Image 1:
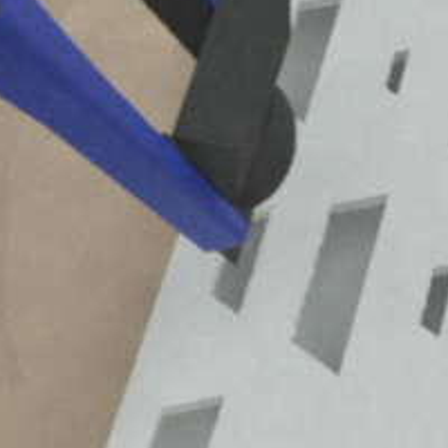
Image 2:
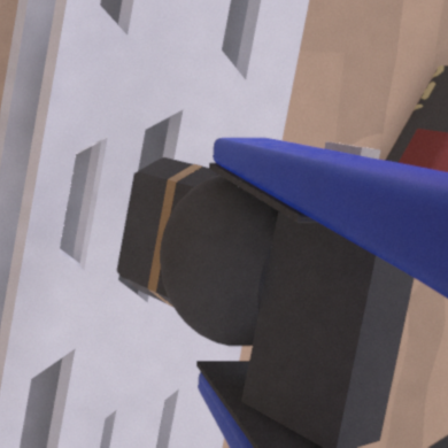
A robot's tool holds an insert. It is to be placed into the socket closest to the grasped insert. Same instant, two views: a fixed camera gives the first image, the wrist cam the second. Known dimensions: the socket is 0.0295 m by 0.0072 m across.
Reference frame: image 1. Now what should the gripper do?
It's lined up and straight, so push it straight in.
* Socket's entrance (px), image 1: (239, 256)
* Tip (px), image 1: (238, 211)
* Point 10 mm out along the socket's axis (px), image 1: (238, 229)
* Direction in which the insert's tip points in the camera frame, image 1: [-0.02, 0.49, 0.87]
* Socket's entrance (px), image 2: (81, 203)
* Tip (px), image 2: (136, 222)
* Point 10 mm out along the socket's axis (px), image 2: (113, 214)
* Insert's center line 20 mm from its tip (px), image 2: (217, 251)
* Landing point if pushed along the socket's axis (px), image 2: (82, 203)
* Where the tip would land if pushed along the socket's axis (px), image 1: (239, 256)
